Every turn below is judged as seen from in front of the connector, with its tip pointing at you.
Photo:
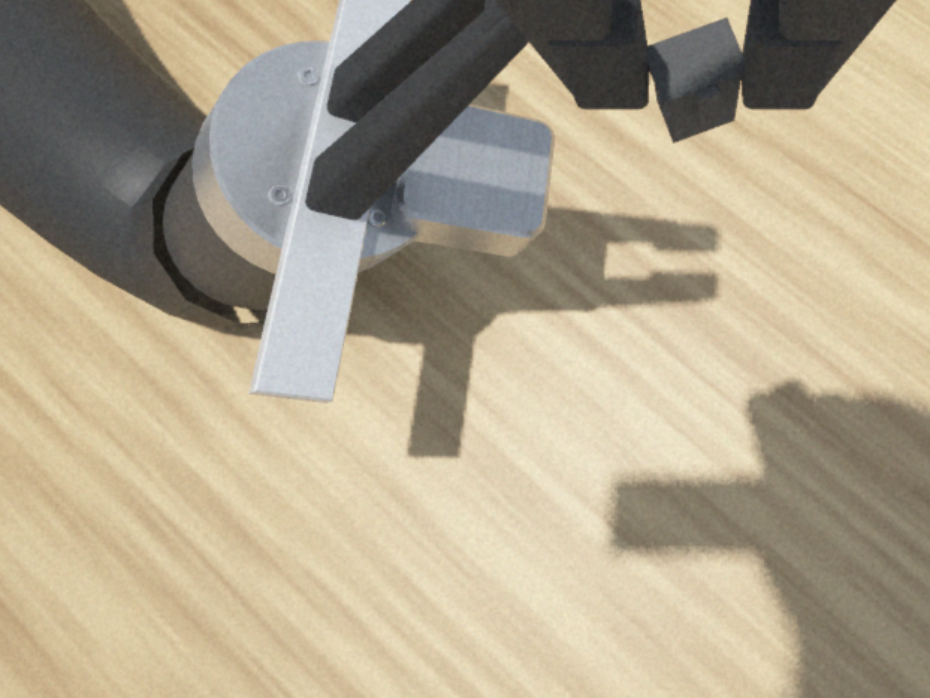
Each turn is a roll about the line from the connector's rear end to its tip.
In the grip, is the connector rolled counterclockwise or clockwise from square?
clockwise

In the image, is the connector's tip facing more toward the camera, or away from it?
away
